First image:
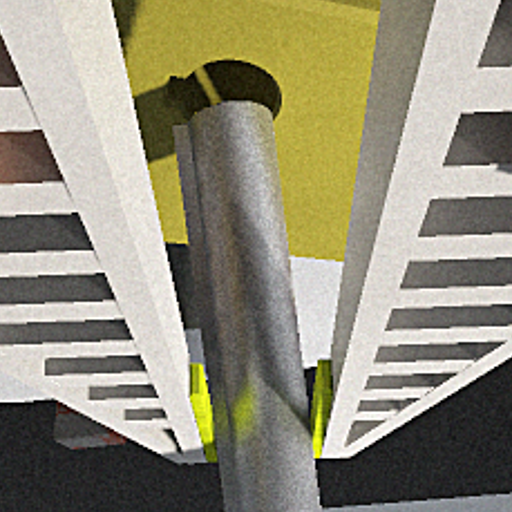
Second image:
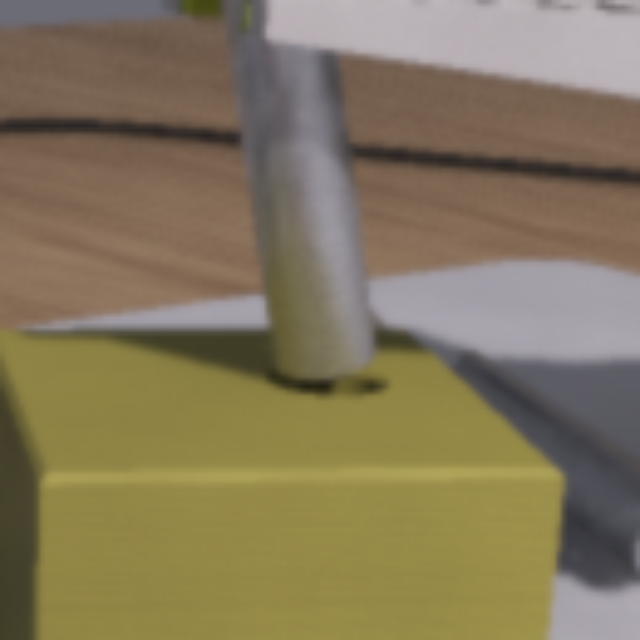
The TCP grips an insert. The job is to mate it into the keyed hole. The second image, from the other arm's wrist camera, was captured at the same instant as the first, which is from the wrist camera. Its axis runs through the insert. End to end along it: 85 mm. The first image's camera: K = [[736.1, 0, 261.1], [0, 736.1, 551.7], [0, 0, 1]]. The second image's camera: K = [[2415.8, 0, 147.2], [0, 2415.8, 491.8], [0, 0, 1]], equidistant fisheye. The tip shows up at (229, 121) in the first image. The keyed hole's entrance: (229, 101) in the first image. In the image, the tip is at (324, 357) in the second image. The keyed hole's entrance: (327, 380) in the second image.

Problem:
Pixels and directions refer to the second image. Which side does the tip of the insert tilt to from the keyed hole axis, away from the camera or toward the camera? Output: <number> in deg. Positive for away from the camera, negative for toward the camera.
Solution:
12

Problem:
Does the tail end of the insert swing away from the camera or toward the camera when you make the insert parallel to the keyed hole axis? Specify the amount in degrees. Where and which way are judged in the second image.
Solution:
away, 12 degrees

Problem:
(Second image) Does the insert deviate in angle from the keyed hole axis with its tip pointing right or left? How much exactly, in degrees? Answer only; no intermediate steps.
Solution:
right, 10 degrees

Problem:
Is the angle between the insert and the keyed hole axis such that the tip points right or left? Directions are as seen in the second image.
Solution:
right

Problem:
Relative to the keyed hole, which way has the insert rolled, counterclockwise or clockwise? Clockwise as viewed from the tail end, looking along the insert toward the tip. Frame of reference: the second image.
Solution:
counterclockwise

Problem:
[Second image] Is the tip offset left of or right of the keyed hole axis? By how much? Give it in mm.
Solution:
left, 0.5 mm

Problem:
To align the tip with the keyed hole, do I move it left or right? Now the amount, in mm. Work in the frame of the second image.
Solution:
right, 0.5 mm
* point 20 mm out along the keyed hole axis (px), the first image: (231, 231)
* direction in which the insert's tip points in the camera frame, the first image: [-0.13, -0.99, -0.11]
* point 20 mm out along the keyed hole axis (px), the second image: (336, 215)
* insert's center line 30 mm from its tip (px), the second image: (293, 122)
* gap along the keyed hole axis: 2.8 mm
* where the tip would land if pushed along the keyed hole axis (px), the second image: (323, 380)
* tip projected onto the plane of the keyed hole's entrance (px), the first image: (229, 104)

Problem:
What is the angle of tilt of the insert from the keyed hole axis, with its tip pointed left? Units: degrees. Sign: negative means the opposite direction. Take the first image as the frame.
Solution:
7
